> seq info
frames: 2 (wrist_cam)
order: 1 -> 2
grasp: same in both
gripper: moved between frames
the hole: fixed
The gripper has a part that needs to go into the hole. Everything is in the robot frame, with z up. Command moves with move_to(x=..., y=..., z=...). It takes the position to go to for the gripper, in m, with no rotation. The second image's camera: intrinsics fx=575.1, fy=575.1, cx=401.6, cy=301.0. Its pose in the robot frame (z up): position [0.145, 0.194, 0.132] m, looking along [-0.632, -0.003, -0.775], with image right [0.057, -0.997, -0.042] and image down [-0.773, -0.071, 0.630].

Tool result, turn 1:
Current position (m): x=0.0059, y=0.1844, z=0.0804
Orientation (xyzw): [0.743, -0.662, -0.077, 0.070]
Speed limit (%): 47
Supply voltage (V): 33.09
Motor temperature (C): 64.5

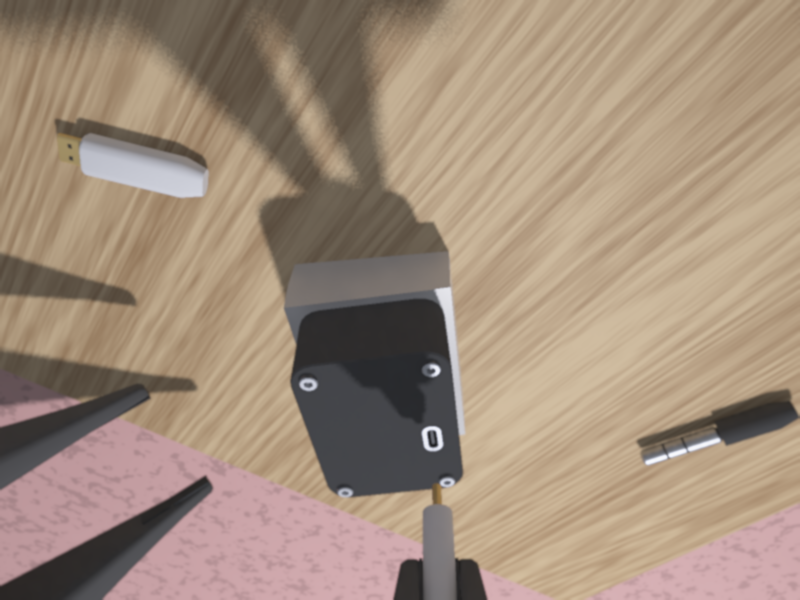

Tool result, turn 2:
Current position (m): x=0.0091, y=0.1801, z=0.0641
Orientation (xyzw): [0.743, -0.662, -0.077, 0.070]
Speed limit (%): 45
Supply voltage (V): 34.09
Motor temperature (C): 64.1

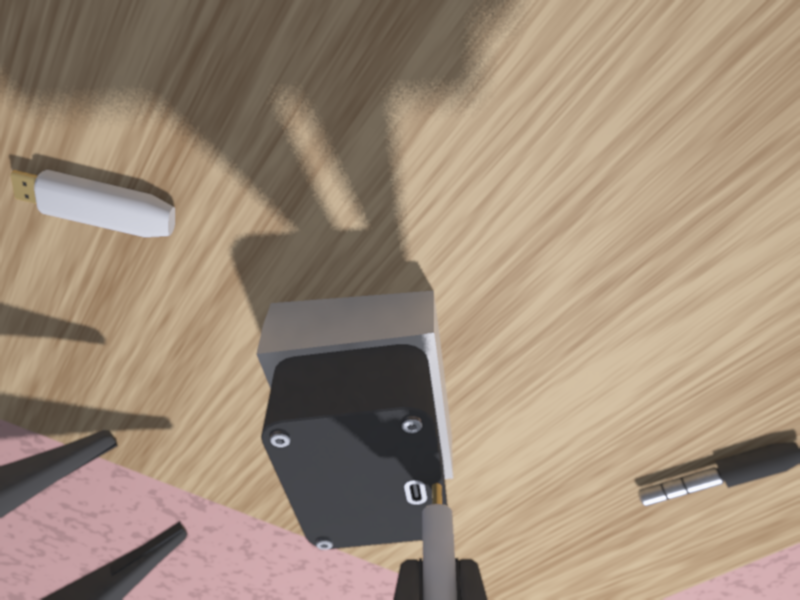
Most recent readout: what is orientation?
[0.743, -0.662, -0.077, 0.070]
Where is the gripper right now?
x=0.0091, y=0.1801, z=0.0641
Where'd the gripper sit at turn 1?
x=0.0059, y=0.1844, z=0.0804
